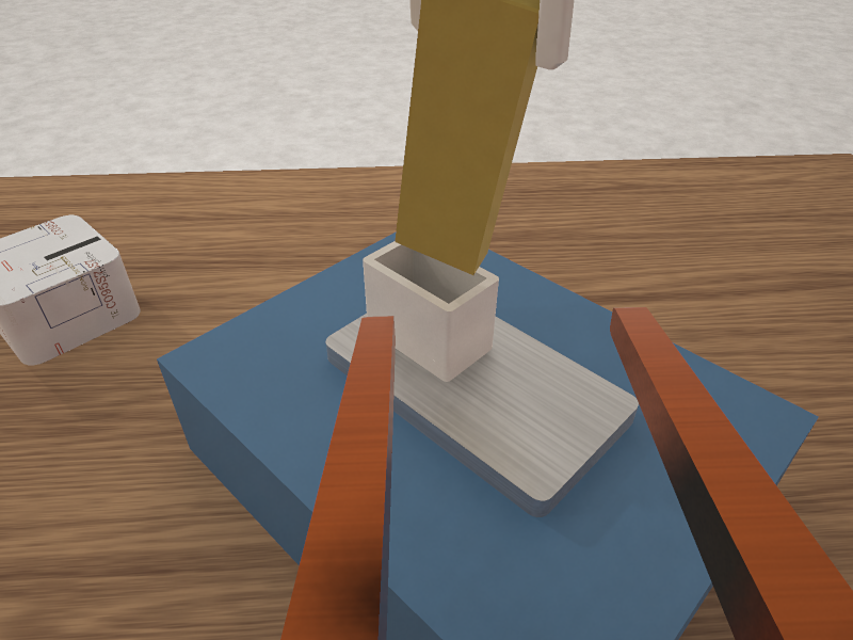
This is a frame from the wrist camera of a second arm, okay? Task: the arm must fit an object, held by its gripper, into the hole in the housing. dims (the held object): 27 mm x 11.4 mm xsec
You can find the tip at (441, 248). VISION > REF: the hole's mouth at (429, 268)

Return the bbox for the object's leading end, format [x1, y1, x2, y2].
[396, 223, 485, 275]

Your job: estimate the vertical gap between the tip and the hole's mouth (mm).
10

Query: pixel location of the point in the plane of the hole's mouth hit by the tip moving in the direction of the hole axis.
(440, 275)

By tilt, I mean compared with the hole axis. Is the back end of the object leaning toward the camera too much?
Yes

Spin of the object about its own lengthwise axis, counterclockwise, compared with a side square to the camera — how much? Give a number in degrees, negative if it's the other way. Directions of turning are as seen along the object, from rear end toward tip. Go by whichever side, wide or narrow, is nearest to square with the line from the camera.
-17

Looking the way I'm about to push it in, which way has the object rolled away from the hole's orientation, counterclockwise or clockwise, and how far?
Counterclockwise, 19°.

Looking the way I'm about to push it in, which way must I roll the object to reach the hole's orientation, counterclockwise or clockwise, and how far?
Clockwise, 19°.

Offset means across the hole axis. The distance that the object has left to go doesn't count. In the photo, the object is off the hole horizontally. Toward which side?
The right side

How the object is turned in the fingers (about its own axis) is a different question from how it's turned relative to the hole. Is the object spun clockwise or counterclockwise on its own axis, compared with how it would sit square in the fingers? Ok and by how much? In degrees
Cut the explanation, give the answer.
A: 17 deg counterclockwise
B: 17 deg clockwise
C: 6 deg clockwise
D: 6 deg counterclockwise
A

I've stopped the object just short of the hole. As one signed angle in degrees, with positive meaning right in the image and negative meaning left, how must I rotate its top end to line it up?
-7°

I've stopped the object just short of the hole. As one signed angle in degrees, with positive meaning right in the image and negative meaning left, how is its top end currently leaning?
7°

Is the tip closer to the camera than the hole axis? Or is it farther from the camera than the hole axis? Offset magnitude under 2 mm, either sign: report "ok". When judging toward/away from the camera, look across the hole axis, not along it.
closer

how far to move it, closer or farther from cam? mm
farther, 4 mm
